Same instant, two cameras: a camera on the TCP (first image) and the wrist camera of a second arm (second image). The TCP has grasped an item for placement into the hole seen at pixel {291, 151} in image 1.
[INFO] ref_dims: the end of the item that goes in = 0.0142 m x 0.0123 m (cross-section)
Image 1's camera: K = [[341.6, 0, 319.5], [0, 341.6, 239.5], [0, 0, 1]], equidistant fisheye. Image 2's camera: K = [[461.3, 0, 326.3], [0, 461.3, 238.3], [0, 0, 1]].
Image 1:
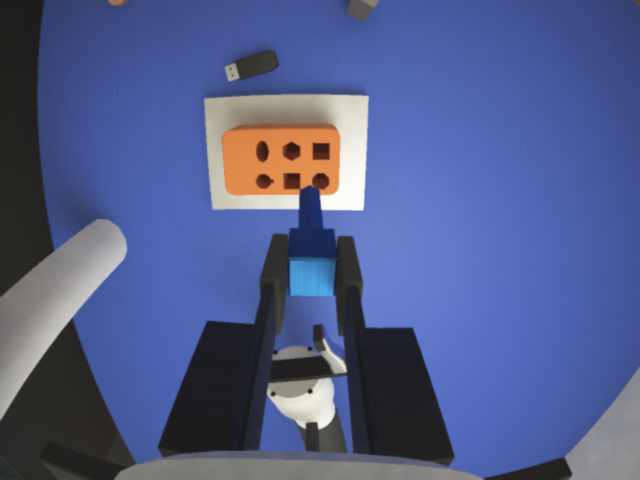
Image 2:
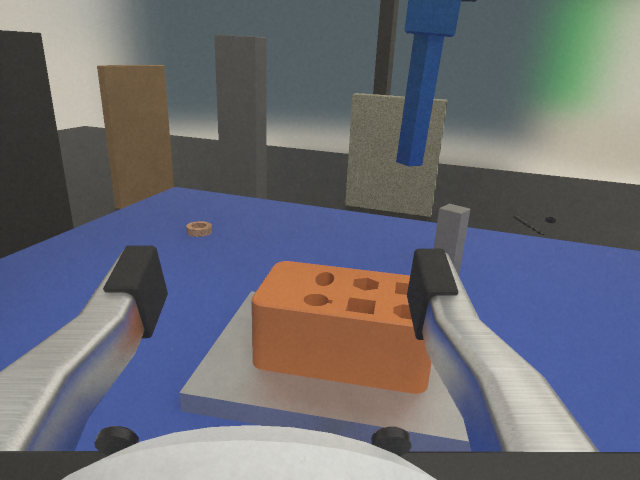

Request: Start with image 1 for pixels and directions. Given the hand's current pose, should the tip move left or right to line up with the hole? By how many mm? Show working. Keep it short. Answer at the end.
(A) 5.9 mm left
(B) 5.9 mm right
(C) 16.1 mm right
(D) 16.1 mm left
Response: Tip at (309, 195), hole at (291, 151)
Gap along the axis ≈ 74.4 mm
Pushed straight in, it lands at (311, 168)
Its miss has a component of 20.0 px right
Scale that way ≈ 1.24 px/mm
Offset = 20.0 / 1.24 = 16.1 mm
=> D
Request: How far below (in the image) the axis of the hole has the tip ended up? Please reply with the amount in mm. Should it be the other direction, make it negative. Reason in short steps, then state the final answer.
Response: Tip at (309, 195), hole at (291, 151)
Gap along the axis ≈ 74.4 mm
Pushed straight in, it lands at (311, 168)
Its miss has a component of 17.0 px toward the bottom of the picture
Scale that way ≈ 1.2 px/mm
Offset = 17.0 / 1.2 = 14.2 mm
=> 14.2
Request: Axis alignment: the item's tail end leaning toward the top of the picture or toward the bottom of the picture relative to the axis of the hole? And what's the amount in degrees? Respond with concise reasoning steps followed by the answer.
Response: Tip at (309, 195)
50 mm back along its center line: (310, 238)
If it were straight, that would be at (306, 226)
The difference has a component of 12.2 px toward the bottom of the picture
At about 1.93 px/mm, that's 12.2 / 1.93 = 6.3 mm
Its tail end leans asin(6.3 / 50) = 7° that way, so its tip points toward the top of the picture
=> Down, 7 deg
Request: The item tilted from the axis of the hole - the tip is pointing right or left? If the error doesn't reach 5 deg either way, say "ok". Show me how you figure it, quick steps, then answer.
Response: Tip at (309, 195)
50 mm back along its center line: (310, 238)
If it were straight, that would be at (306, 226)
The difference has a component of 3.9 px right
At about 2.1 px/mm, that's 3.9 / 2.1 = 1.9 mm
Its tail end leans asin(1.9 / 50) = 2° that way, so its tip points left
=> ok
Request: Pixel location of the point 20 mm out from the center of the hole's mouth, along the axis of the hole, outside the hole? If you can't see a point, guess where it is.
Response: (289, 155)
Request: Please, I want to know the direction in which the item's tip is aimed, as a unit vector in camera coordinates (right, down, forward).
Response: [-0.04, -0.53, 0.85]
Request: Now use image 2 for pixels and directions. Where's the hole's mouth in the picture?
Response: (365, 283)
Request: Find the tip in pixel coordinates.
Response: (409, 161)
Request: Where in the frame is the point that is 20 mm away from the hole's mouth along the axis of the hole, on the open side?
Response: (368, 251)
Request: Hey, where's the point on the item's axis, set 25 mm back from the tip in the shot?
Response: (417, 108)
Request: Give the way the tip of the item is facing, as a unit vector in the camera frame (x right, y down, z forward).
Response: [-0.06, 0.87, 0.49]
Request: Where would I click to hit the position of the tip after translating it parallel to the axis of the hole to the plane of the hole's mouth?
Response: (393, 299)
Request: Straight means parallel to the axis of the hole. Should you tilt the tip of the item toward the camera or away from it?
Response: toward
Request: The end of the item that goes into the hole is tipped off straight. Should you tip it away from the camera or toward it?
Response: toward
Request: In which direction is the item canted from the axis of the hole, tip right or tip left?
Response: Left
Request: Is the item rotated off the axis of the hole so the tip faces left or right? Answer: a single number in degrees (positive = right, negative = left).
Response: -2
